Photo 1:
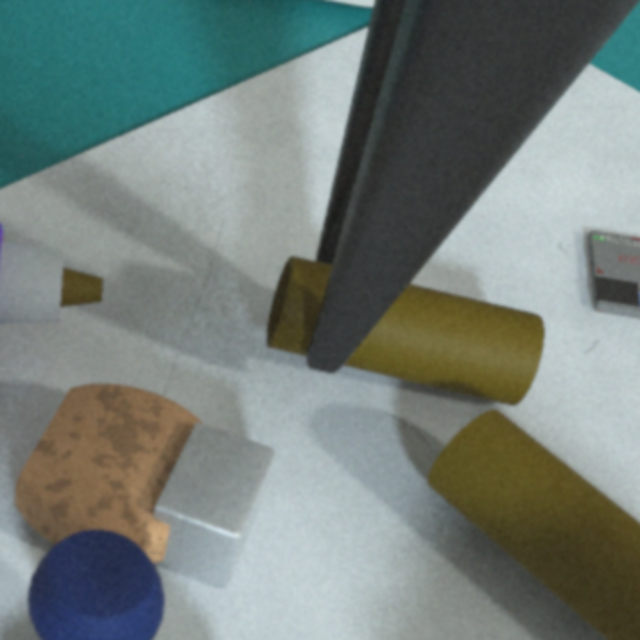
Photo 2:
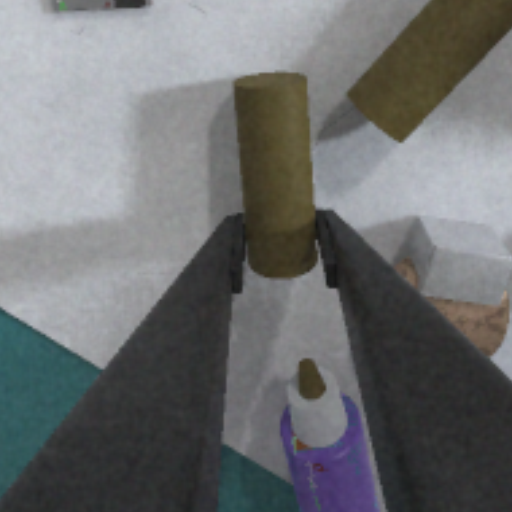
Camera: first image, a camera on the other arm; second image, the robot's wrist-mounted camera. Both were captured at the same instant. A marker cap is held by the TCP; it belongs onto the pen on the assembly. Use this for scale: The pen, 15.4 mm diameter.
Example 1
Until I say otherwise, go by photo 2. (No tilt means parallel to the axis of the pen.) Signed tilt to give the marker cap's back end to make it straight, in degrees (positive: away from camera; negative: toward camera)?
-5°
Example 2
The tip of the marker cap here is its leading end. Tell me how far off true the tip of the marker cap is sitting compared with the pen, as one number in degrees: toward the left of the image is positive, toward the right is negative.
8°
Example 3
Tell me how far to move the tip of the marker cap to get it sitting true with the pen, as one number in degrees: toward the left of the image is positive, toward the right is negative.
-8°
